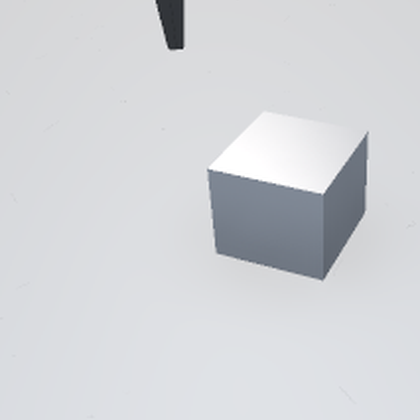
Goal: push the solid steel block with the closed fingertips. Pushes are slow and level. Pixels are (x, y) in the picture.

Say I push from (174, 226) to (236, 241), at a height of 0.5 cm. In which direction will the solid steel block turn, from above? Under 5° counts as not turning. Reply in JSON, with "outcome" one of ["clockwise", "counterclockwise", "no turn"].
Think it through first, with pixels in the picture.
In the picture, it goes mostly right.
The center of mass is at (292, 192). Projected to the push's height, it's at (292, 223).
The push's line passes below the center of mass.
Pushing right, below the center of mass, turns it counterclockwise.
Answer: {"outcome": "counterclockwise"}
